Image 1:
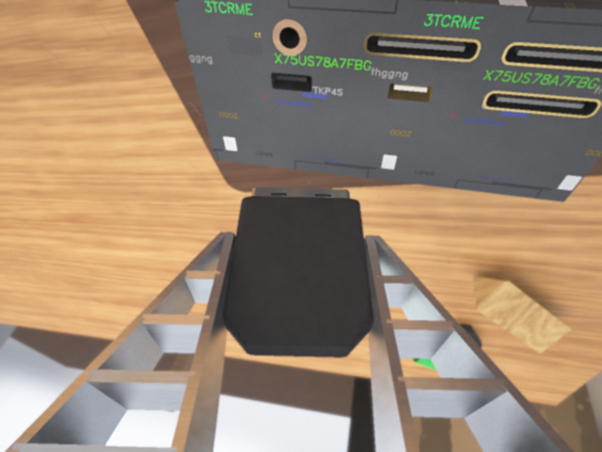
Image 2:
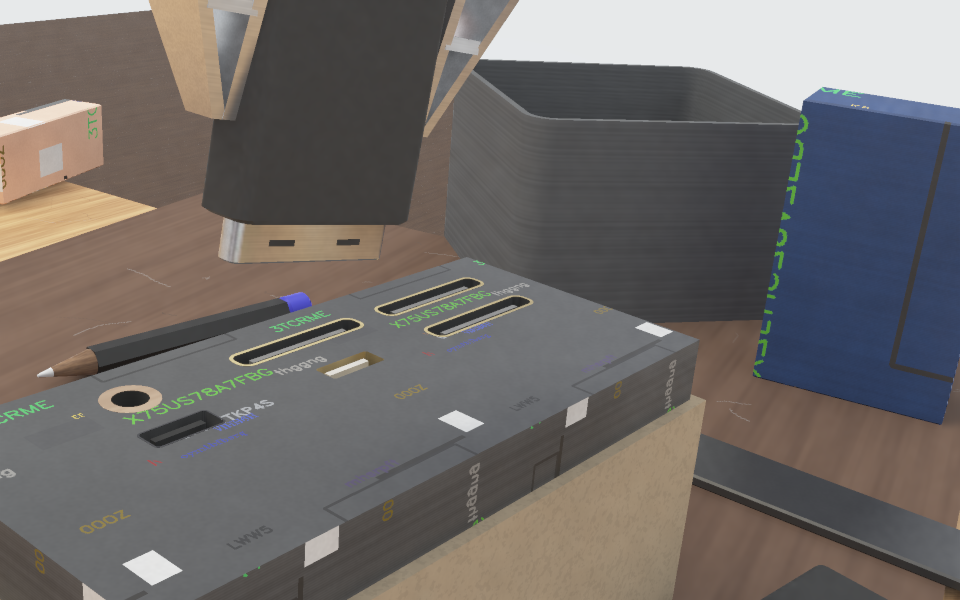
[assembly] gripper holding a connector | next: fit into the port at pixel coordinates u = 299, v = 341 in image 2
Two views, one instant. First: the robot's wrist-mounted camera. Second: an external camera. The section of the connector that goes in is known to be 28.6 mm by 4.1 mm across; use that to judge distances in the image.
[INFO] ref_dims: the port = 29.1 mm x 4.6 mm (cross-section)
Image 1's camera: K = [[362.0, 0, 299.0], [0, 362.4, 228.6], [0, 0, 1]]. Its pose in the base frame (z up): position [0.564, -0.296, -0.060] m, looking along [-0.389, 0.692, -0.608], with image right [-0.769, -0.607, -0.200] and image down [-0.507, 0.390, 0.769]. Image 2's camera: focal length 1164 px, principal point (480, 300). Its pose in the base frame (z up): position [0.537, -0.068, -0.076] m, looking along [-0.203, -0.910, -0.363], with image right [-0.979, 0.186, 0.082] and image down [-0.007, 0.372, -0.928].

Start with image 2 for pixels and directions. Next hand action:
Swing the connector's rear end 7° to the left and 8° toward the viewer, pivoting on its tip. Shift the connector 41 mm away from the viewer. Then push it straight in.
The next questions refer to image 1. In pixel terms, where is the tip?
(300, 192)
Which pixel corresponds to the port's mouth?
(420, 47)
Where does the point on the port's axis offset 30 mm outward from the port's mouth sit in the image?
(421, 110)
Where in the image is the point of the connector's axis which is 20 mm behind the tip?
(299, 247)
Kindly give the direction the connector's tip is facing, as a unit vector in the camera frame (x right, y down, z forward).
[0.02, -0.78, 0.63]
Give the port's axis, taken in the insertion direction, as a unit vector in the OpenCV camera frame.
[0.20, -0.77, 0.61]
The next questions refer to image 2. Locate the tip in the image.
(303, 258)
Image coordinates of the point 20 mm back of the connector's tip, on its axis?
(325, 120)
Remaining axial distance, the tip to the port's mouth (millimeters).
31 mm
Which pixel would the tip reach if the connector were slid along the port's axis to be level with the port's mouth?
(297, 448)
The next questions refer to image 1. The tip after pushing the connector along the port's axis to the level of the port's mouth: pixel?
(318, 129)
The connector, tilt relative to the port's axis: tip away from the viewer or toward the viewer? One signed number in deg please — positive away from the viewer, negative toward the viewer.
1
